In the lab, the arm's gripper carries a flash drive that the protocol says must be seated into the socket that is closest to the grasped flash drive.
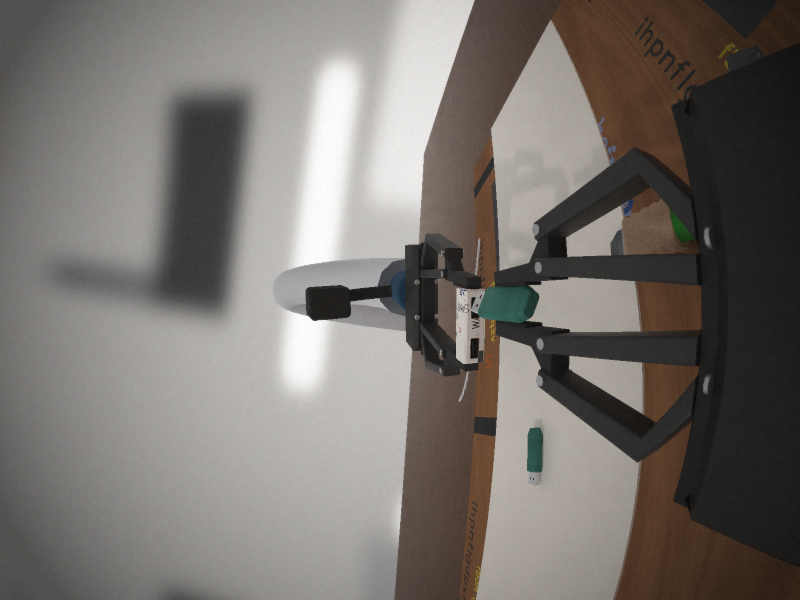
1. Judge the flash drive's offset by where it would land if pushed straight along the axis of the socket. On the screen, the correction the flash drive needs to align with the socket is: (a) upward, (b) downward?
(b) downward

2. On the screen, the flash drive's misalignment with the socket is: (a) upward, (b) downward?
(a) upward

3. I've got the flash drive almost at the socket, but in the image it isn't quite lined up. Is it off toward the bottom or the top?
top

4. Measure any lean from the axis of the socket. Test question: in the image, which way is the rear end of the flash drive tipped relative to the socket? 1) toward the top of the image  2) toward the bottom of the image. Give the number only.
1

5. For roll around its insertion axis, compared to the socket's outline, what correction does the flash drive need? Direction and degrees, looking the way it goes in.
Counterclockwise 27°

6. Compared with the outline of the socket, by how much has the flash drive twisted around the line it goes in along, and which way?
Clockwise, 27°.

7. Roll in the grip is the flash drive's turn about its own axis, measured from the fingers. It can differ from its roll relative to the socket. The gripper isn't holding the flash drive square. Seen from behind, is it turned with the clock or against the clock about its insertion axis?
It's turned with the clock.

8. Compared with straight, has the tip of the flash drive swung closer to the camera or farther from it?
closer

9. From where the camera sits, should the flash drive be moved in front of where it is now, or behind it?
behind

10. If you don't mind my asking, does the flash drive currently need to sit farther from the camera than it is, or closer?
farther
